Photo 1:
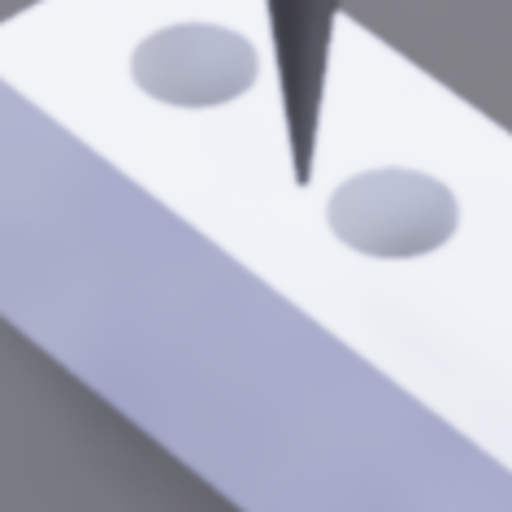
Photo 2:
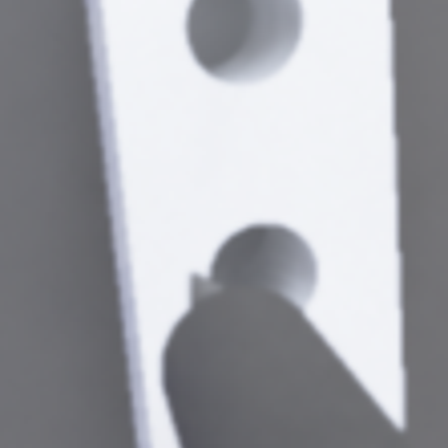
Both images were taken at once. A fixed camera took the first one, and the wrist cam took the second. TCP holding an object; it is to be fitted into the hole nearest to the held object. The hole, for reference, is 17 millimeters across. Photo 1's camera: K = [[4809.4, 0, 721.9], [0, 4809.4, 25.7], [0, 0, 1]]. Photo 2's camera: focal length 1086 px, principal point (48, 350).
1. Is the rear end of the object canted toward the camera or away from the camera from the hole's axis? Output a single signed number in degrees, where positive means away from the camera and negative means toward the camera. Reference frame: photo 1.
-1
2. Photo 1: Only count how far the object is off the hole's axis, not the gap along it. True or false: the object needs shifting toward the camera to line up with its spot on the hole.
False
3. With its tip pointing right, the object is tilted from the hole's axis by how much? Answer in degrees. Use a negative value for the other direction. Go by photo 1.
1
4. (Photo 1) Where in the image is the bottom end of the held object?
(302, 182)
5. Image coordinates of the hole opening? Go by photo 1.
(393, 212)
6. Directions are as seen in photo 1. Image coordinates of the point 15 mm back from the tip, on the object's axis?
(302, 91)
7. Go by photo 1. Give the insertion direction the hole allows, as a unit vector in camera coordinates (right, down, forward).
[-0.07, 0.75, 0.66]
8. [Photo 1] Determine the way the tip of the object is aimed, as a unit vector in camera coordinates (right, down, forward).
[-0.05, 0.74, 0.67]
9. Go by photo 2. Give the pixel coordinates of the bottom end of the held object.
(194, 277)
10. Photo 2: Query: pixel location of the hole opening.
(263, 277)
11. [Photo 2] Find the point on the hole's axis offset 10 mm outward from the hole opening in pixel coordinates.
(277, 294)
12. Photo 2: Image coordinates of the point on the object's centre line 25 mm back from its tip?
(221, 329)
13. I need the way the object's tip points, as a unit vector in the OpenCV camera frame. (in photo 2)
[0.00, -0.31, 0.95]
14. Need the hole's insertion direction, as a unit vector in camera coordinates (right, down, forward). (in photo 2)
[-0.02, -0.31, 0.95]
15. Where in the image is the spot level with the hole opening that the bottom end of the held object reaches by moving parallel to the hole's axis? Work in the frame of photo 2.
(185, 261)
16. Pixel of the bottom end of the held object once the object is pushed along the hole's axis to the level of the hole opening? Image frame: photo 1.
(302, 239)
